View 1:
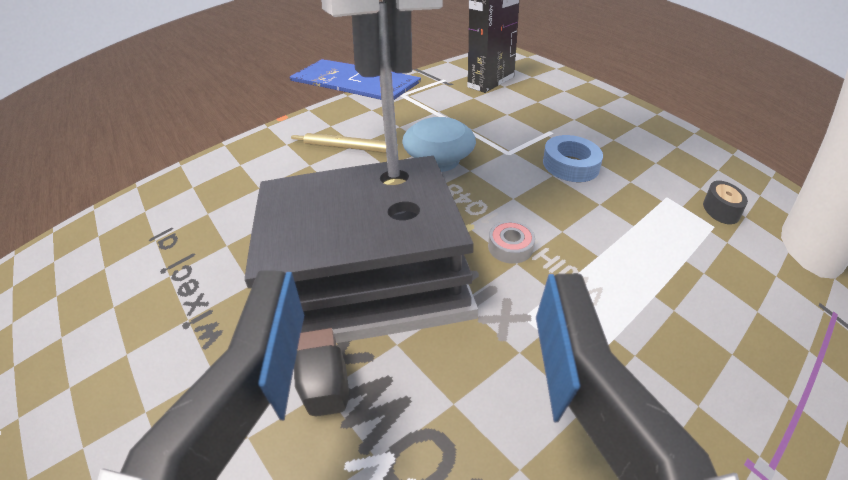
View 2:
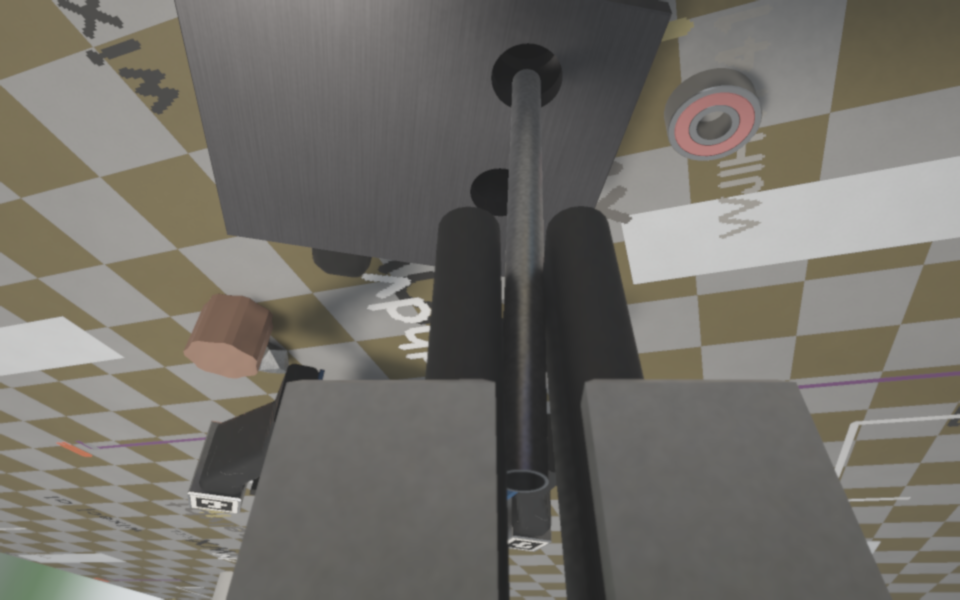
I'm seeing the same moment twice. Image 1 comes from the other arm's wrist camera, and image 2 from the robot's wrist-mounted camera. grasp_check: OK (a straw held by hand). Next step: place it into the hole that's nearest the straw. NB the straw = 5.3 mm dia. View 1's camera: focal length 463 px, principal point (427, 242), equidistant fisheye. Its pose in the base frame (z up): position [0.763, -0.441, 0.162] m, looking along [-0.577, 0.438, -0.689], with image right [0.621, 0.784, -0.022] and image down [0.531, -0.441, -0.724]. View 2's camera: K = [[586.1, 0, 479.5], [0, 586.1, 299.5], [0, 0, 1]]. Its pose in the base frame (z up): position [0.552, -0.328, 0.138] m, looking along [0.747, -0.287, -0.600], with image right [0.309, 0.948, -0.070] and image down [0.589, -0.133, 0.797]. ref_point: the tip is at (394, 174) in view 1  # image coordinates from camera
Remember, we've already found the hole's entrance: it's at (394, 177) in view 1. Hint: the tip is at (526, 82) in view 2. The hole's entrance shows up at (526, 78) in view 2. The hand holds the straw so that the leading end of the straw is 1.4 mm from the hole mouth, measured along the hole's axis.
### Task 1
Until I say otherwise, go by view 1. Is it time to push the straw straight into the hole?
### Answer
Yes. It's lined up and straight, so slide it straight in.

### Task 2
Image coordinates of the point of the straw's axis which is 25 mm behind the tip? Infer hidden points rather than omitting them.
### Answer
(389, 125)

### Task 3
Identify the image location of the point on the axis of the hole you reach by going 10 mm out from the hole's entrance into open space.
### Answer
(392, 158)

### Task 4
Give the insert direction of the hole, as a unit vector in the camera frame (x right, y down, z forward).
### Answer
[0.04, 0.77, 0.63]

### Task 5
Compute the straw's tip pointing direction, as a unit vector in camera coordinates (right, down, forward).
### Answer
[0.04, 0.77, 0.63]

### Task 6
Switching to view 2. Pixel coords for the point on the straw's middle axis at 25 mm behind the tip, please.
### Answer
(525, 160)

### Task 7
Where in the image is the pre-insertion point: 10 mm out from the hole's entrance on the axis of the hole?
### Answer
(526, 106)

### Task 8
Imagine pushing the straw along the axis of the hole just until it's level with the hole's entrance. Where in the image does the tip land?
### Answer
(526, 78)

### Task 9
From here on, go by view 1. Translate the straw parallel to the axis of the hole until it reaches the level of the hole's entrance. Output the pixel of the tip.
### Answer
(394, 177)
